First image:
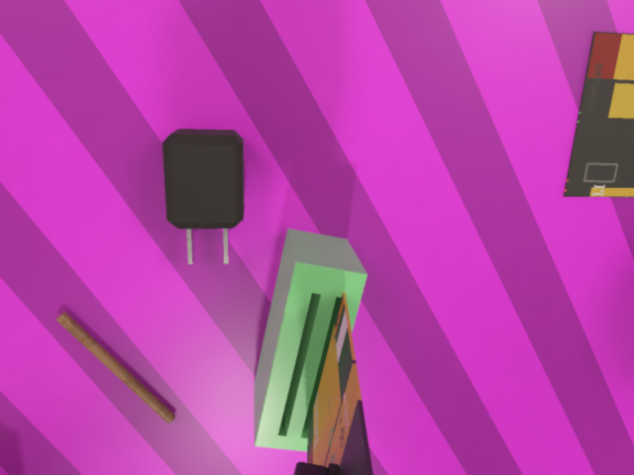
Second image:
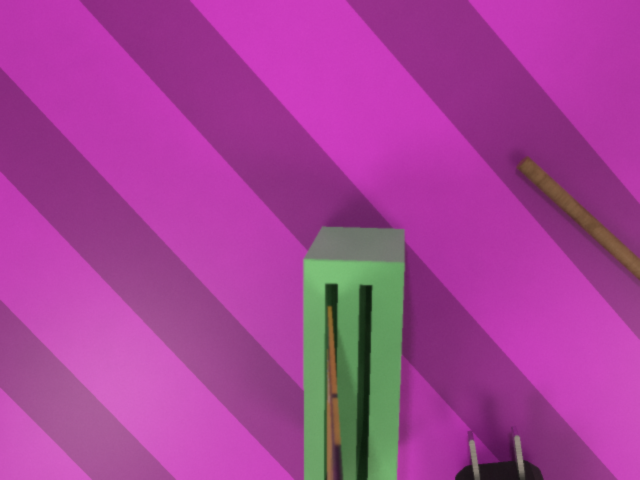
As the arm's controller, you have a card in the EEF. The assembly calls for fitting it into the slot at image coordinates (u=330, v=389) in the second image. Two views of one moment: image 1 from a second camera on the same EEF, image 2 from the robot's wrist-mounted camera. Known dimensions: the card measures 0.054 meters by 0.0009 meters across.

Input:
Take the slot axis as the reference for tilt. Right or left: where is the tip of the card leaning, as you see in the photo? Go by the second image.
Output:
left
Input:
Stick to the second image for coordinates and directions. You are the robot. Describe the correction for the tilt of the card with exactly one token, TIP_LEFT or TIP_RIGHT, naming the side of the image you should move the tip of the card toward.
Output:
TIP_RIGHT
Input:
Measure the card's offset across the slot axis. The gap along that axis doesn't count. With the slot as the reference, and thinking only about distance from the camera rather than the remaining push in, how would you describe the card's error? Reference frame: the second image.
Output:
Further from the camera than the target
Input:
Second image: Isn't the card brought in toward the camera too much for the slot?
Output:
No
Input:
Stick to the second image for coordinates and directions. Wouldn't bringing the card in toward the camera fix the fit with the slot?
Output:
Yes
